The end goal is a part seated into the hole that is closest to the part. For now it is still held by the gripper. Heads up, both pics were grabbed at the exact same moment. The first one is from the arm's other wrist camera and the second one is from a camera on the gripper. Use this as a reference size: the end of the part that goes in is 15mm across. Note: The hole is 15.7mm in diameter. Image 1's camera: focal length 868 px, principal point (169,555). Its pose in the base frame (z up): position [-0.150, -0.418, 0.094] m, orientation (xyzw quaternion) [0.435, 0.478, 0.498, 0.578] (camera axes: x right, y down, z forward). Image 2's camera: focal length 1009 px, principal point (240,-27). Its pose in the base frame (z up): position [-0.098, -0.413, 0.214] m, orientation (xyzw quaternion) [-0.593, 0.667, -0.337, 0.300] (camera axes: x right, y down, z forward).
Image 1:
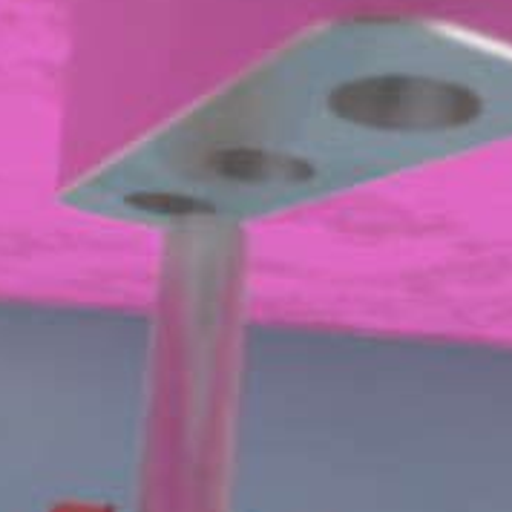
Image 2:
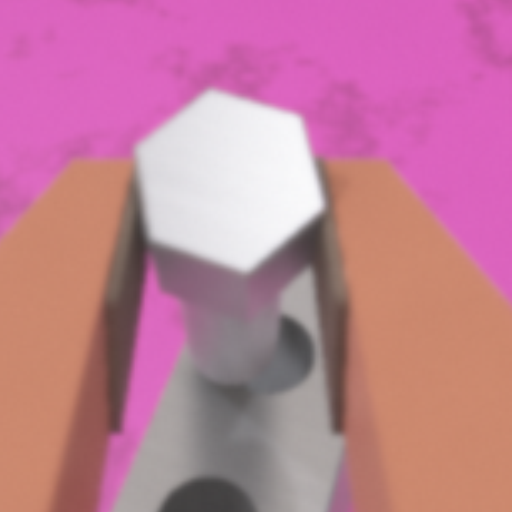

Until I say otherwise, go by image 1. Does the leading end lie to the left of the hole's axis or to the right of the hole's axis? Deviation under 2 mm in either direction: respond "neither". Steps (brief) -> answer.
Leading end at (204,239), hole at (169,205)
Gap along the axis ≈ 4.6 mm
Pushed straight in, it lands at (208,210)
Its miss has a component of 38.9 px right
Scale that way ≈ 6.04 px/mm
Offset = 38.9 / 6.04 = 6.4 mm
Final answer: right
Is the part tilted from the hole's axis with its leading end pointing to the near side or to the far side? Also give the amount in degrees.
20° to the far side
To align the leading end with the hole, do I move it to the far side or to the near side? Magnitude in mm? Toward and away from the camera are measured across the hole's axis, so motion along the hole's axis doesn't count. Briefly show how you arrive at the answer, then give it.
Image 1: leading end at (204,239), hole at (169,205)
Image 2: leading end at (231,337), hole at (269,351)
Let g be the gap along the axis, d the offset away from image 1's camera, and s the offset to the right in image 1
s ≈ 6.4 mm
In image 1 it looks 4.4 mm out along the axis: 0.98 g + 0.21 d = 4.4
In image 2 it looks 1.9 mm out along the axis: 0.55 g + 0.83 d - 0.09 s = 1.9
Solving: g = 4.5 mm, d = 0.0 mm
Final answer: 0.0 mm
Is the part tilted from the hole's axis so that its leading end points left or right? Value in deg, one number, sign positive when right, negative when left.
-1
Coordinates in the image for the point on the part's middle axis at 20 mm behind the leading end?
(194,351)
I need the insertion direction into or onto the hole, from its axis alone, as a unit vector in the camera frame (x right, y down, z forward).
[0.12, -0.98, -0.17]
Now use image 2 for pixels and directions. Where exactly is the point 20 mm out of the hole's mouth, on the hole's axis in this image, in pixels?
(272,277)
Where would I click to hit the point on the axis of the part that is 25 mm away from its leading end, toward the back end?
(230,294)
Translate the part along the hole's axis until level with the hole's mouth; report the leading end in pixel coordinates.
(231,353)
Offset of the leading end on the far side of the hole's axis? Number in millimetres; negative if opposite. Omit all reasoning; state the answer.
-0.5
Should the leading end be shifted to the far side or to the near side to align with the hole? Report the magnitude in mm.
0.5 mm to the far side
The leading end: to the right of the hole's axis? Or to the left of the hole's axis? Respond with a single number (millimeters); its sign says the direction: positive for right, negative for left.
-6.4
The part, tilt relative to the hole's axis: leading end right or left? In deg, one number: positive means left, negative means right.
0
